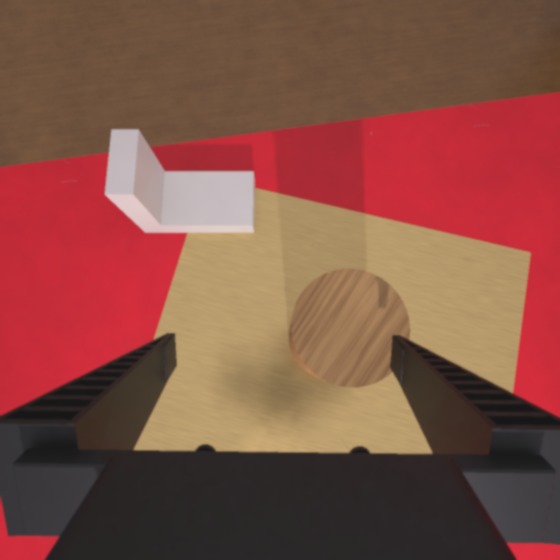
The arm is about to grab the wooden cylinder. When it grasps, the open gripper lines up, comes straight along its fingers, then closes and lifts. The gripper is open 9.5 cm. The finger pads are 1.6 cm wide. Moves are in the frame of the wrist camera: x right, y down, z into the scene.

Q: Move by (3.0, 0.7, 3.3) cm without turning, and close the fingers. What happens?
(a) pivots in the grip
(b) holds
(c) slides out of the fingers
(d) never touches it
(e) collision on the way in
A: b

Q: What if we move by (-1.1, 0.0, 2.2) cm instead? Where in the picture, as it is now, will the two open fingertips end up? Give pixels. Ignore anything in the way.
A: (166, 341) and (356, 343)

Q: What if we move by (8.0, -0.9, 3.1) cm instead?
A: (345, 321) and (527, 323)

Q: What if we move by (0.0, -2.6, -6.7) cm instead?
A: (110, 298) and (462, 301)

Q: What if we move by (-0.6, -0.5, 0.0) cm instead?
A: (161, 338) and (376, 340)
